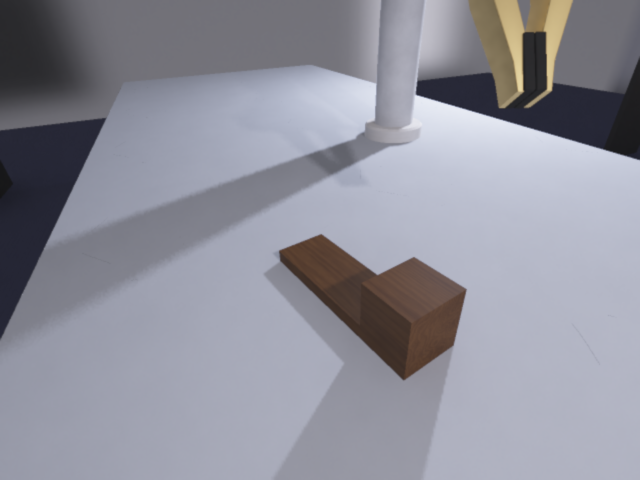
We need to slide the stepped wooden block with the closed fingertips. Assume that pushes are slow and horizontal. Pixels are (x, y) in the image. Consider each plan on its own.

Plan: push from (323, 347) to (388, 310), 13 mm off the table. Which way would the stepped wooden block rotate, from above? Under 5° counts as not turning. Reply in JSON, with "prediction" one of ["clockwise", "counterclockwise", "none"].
{"prediction": "counterclockwise"}

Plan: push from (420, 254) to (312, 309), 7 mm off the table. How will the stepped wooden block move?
It slides, and turns counterclockwise by about 55° (seen from above).

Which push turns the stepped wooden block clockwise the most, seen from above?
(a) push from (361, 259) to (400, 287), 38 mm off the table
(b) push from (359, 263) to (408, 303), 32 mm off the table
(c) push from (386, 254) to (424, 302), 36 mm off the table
(c)
